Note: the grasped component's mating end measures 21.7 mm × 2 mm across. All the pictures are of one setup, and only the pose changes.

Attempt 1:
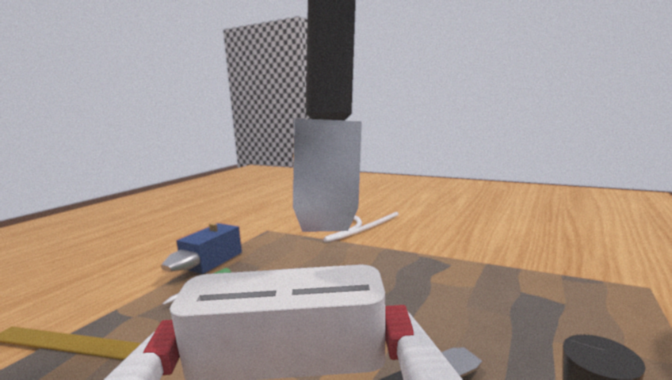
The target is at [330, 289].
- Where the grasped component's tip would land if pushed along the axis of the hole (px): [327, 261]
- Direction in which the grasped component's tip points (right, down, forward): [-0.03, 0.99, 0.13]

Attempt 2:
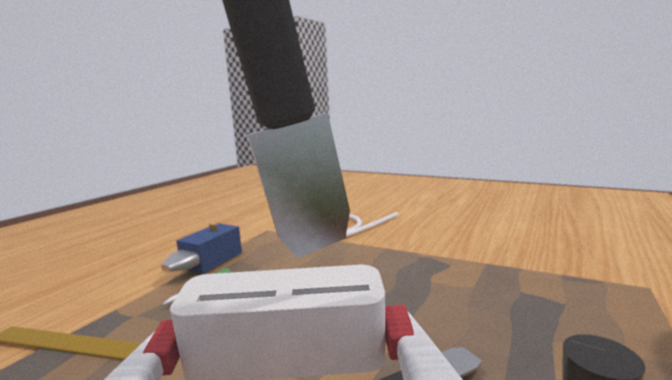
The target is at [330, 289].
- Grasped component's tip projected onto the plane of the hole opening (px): [324, 290]
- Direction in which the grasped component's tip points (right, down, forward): [0.22, 0.92, 0.31]

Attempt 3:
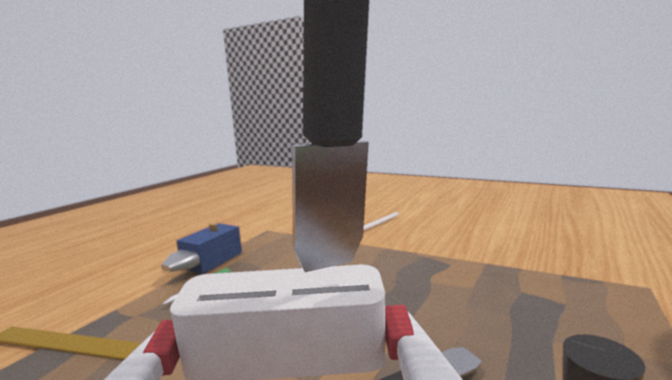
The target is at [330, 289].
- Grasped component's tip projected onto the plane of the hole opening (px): [329, 289]
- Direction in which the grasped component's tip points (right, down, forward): [-0.03, 0.95, 0.30]

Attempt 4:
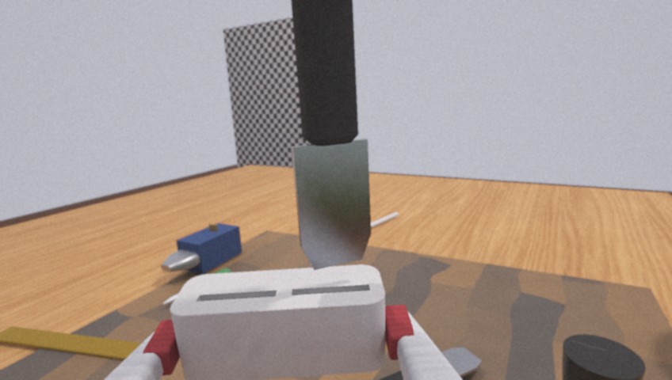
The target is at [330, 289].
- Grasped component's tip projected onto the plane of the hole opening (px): [339, 284]
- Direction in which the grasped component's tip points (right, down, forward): [0.06, 0.97, 0.25]

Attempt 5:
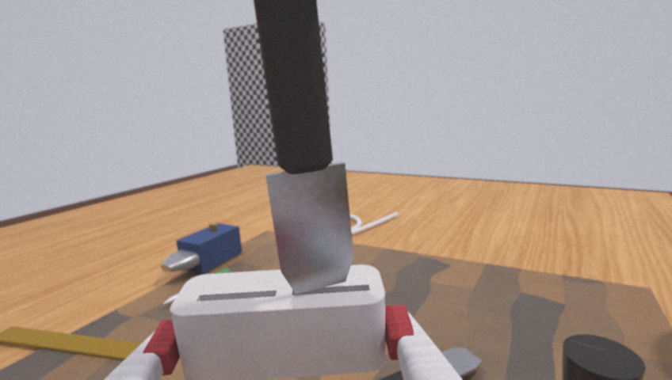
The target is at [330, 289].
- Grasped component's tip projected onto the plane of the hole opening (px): [320, 289]
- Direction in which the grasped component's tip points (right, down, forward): [0.10, 0.95, 0.29]

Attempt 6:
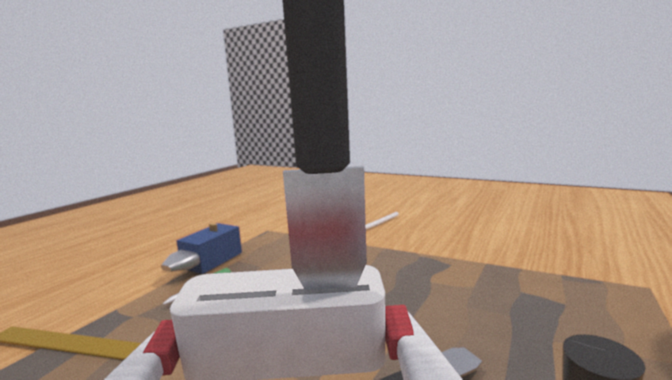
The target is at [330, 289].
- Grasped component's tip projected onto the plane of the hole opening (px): [330, 289]
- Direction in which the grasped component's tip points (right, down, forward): [0.05, 0.95, 0.30]

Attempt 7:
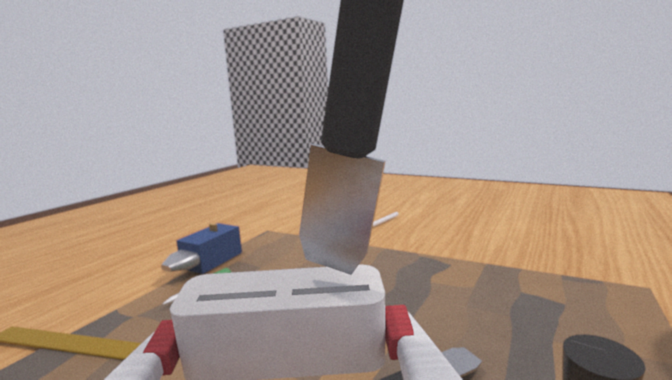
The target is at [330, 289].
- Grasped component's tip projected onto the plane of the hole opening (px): [329, 280]
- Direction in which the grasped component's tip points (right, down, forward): [-0.15, 0.93, 0.33]

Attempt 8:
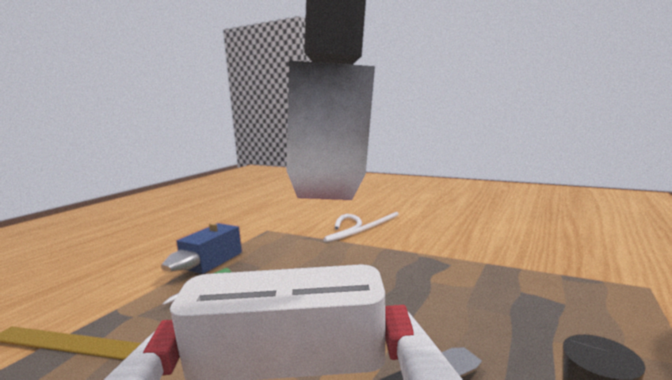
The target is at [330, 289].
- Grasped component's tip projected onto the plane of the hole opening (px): [330, 285]
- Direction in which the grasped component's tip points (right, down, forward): [-0.06, 0.95, 0.30]
